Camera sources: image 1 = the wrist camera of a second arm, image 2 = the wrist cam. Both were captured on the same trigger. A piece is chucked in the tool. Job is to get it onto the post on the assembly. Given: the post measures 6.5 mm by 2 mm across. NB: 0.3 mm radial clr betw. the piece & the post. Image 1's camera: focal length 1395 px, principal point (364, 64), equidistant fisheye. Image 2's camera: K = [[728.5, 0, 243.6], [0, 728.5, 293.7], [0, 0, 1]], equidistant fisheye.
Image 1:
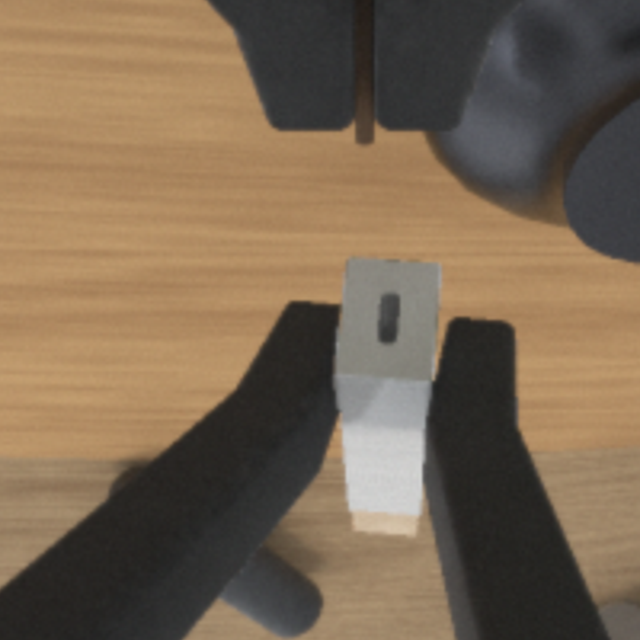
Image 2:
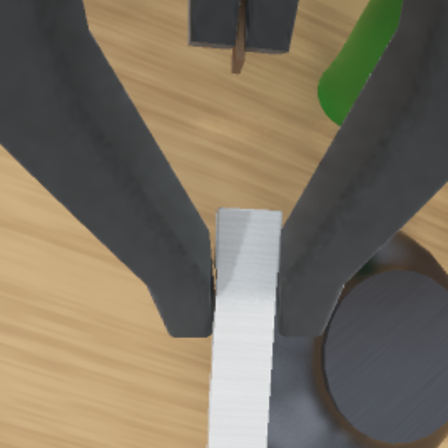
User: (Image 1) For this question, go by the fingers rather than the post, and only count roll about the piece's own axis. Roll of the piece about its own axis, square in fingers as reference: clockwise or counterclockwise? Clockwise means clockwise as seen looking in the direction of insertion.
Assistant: clockwise
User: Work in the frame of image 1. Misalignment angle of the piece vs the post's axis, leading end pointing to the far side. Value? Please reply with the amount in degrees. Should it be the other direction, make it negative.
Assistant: -17
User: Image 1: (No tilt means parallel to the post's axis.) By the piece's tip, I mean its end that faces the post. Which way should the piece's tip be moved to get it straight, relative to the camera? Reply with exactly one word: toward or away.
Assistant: away
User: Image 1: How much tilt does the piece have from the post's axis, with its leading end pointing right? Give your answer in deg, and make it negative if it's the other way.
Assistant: -1
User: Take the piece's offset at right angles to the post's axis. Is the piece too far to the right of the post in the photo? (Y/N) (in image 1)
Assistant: Y
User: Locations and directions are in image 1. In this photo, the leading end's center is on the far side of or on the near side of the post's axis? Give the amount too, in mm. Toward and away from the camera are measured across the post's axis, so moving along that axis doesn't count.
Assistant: 1 mm to the far side
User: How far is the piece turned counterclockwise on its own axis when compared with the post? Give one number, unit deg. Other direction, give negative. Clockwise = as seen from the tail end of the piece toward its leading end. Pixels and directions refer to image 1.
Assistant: 6
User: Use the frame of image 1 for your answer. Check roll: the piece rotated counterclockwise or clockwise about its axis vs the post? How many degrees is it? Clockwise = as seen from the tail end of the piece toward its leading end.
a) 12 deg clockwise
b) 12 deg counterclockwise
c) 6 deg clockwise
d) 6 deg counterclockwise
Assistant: d
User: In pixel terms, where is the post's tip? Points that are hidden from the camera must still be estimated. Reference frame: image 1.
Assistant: (364, 125)
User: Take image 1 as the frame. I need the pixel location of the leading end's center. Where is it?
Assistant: (388, 317)
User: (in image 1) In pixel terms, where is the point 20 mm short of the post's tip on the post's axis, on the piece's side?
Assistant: (364, 258)
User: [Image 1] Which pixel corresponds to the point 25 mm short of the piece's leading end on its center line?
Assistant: (389, 395)
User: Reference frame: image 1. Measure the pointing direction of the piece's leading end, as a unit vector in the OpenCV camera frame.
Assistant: [-0.02, -0.59, -0.81]
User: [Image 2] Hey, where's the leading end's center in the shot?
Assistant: (247, 210)
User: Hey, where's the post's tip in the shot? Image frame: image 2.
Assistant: (237, 66)
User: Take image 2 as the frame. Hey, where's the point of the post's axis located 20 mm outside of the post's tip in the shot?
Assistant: (235, 154)
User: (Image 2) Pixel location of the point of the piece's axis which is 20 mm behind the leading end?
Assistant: (242, 312)
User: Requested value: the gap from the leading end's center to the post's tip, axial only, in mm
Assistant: 31
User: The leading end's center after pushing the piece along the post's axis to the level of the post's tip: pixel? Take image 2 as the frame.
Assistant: (251, 69)
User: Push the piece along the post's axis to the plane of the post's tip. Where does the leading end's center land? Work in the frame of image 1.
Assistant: (392, 121)
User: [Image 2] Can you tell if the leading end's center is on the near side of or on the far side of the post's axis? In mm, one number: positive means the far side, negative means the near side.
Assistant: 1
